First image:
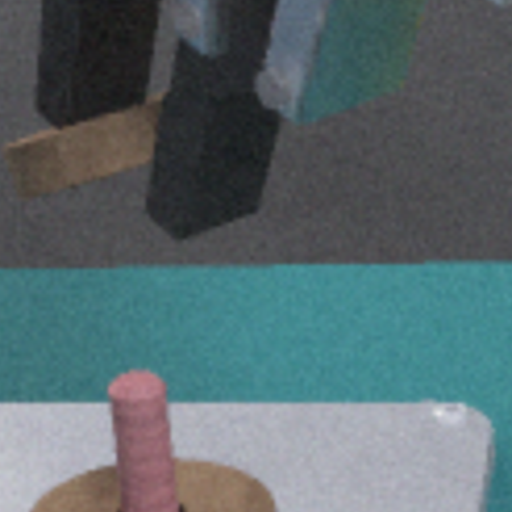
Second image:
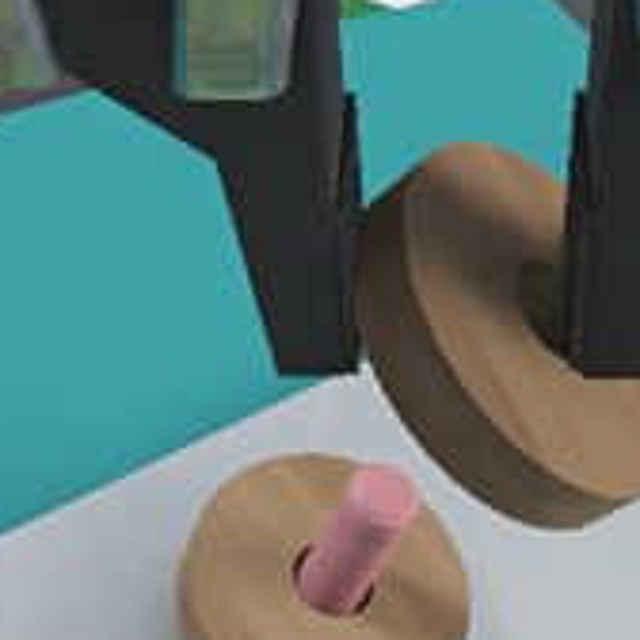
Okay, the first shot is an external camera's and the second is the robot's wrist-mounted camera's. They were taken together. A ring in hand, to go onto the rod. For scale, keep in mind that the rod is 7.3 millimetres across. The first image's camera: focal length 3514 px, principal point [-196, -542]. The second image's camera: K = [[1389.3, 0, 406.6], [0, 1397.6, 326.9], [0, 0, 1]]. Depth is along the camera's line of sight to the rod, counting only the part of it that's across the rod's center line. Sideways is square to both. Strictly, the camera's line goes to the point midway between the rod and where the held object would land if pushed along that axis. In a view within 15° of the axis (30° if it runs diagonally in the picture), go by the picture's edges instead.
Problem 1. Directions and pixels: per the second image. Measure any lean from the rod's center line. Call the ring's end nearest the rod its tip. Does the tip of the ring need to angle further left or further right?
Further right
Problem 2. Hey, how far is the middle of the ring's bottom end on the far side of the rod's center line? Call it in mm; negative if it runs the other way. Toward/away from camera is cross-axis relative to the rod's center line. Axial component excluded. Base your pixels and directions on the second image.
-3.6
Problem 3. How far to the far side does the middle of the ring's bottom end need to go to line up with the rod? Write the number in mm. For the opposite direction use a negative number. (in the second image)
3.6
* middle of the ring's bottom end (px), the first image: [137, 161]
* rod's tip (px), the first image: [136, 380]
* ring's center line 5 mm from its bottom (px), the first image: [125, 122]
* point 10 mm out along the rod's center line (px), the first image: [128, 305]
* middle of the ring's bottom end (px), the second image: [496, 350]
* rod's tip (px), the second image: [388, 490]
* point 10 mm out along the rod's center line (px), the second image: [422, 434]
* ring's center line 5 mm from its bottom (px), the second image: [539, 321]
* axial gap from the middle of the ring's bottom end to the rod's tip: 28.1 mm
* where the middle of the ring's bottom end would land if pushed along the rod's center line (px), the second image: [385, 524]
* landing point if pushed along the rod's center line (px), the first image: [160, 370]
